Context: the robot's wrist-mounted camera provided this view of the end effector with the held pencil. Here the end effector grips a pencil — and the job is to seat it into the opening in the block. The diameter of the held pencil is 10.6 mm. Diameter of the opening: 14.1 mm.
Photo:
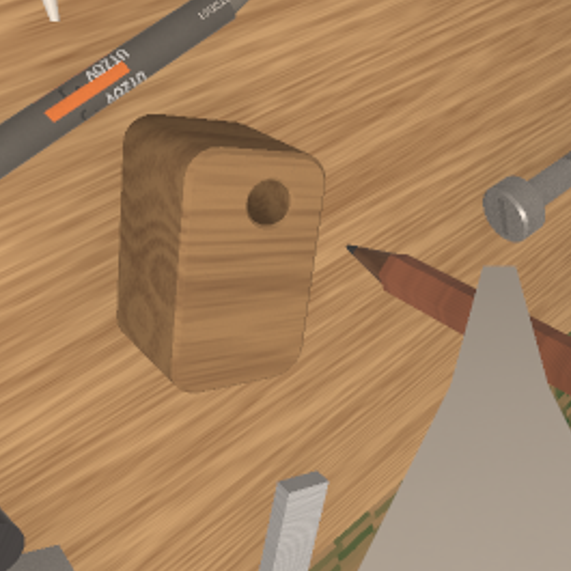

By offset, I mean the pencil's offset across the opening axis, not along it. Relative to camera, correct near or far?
Far
